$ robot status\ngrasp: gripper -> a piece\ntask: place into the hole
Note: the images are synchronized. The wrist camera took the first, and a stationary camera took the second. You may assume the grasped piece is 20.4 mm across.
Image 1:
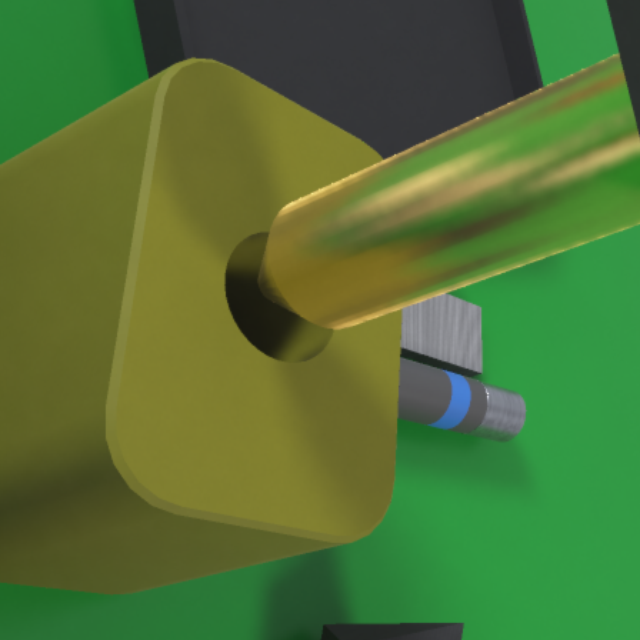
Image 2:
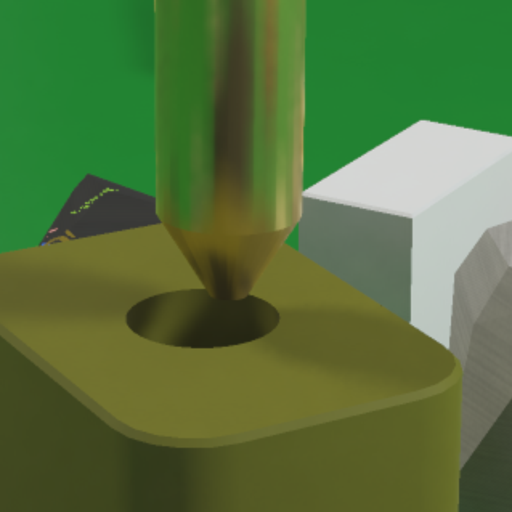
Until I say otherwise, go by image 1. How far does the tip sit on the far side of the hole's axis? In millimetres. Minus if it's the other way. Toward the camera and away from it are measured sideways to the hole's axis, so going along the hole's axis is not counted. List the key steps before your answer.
Image 1: tip at x=273, y=284, hole at x=283, y=296
Image 2: tip at x=228, y=293, hole at x=203, y=317
Let g be the gap along the axis, d the offset away from image 1's camera, and s the offset downward in image 1
s ≈ -2.4 mm
In image 1 it looks -0.6 mm out along the axis: 0.69 g + 0.72 d + 0.01 s = -0.6
In image 2 it looks 3.4 mm out along the axis: 0.92 g - 0.35 d + 0.17 s = 3.4
Solving: g = 2.8 mm, d = -3.5 mm
=> -3.5

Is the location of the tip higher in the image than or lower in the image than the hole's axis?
Higher

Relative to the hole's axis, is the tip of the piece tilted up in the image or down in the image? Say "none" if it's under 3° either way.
none

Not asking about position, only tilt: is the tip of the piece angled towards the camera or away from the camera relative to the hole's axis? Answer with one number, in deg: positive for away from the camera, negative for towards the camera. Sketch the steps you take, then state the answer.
If it were straight, the piece would be seen about 43° from end-on
It's seen about 41° from end-on
Its tail end leans 43 - 41 = 2° towards the camera, so its tip points away from the camera
=> 2

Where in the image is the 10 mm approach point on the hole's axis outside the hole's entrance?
x=326, y=279

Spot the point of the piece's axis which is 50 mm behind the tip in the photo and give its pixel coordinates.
x=515, y=186

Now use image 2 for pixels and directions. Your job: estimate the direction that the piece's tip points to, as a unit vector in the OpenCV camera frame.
[-0.06, 0.91, 0.40]

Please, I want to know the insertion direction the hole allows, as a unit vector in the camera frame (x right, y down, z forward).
[-0.05, 0.90, 0.44]

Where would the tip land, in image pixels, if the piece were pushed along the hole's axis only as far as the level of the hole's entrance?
x=228, y=311

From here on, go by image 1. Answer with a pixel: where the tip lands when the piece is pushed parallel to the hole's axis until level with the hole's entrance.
x=261, y=289
